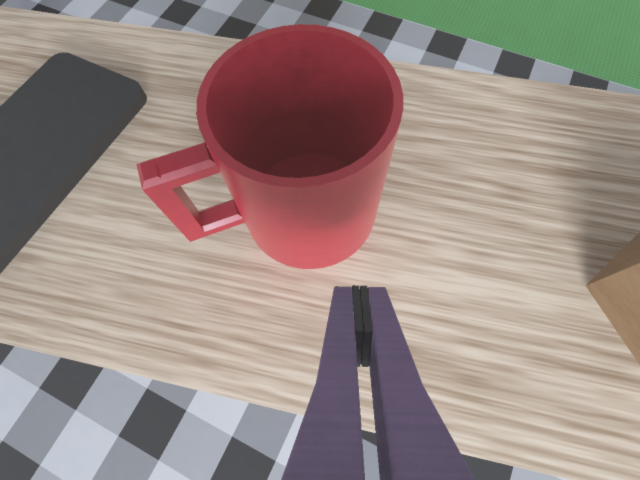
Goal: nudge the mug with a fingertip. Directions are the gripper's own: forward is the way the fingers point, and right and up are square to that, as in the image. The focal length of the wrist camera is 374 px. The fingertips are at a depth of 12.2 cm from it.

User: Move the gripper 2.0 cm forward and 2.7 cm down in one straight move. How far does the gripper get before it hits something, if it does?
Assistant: All the way
